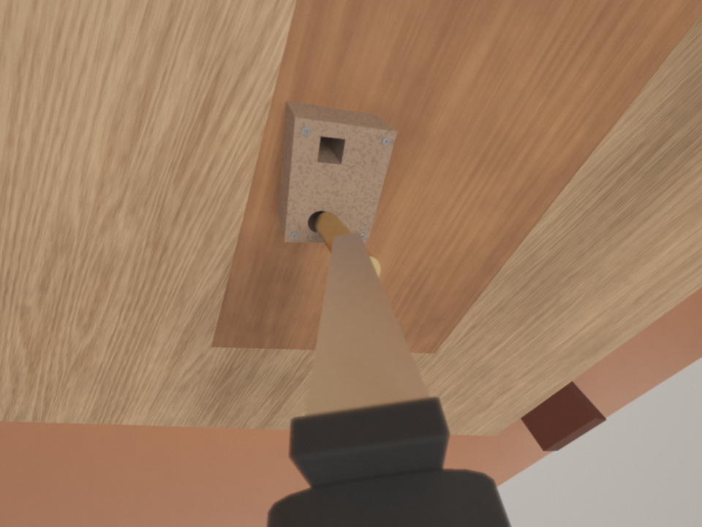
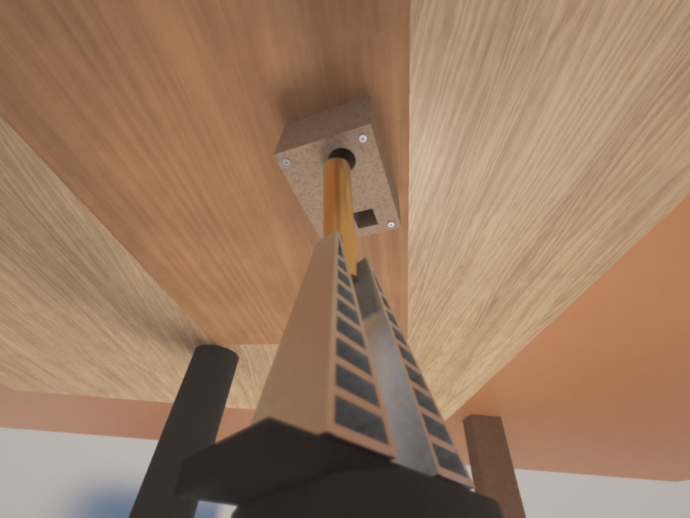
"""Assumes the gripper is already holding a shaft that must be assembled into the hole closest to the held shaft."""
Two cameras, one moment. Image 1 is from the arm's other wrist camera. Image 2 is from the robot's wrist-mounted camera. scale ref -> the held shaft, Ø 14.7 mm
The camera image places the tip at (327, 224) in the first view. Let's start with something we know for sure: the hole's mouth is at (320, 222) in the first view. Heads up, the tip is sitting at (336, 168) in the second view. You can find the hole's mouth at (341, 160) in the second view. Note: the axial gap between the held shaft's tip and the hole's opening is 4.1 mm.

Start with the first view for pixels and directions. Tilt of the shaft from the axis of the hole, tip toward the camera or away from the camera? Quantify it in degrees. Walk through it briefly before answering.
Tip at (327, 224)
10 mm back along its center line: (331, 229)
If it were straight, that would be at (331, 233)
The difference has a component of 3.1 px toward the camera
At about 1.46 px/mm, that's 3.1 / 1.46 = 2.1 mm
Its back end leans asin(2.1 / 10) = 12° that way, so its tip points away from the camera
Answer: away, 12 deg

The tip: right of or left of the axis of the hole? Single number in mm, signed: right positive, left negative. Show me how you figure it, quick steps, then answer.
Tip at (327, 224), hole at (320, 222)
Gap along the axis ≈ 4.1 mm
Pushed straight in, it lands at (325, 220)
Its miss has a component of 5.5 px right
Scale that way ≈ 1.67 px/mm
Offset = 5.5 / 1.67 = 3.3 mm
Answer: 3.3
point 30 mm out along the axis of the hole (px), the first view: (331, 250)
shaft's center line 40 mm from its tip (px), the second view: (339, 229)
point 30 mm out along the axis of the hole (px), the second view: (337, 194)
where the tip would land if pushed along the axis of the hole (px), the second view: (337, 164)

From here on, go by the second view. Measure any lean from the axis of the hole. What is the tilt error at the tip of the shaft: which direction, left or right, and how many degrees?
Left, 7°

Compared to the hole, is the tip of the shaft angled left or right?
Left.
